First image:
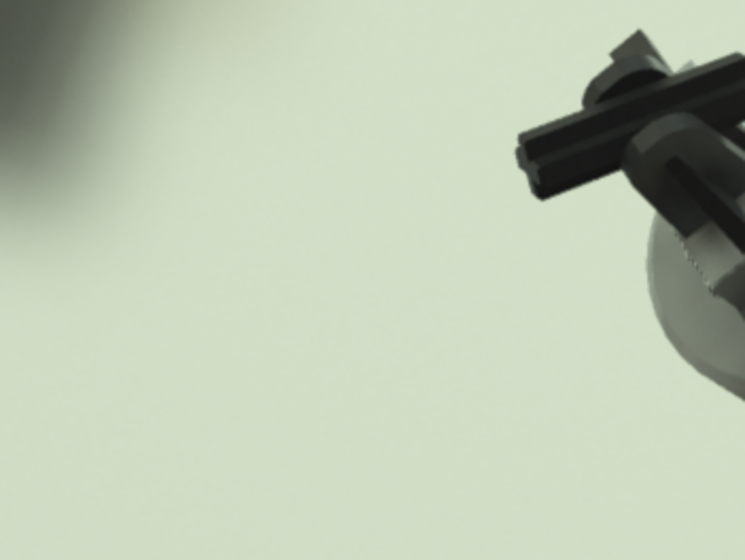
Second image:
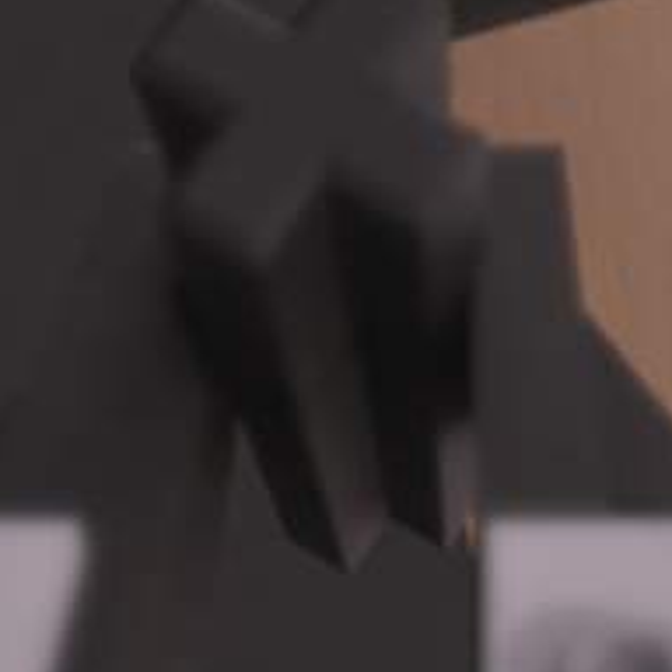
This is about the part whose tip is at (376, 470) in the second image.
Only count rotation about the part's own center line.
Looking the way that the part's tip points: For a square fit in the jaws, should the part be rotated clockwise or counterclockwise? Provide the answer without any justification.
counterclockwise
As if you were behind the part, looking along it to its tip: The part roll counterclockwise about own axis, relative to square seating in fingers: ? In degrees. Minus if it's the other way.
-31
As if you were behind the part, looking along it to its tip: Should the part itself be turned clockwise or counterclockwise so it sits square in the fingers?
counterclockwise
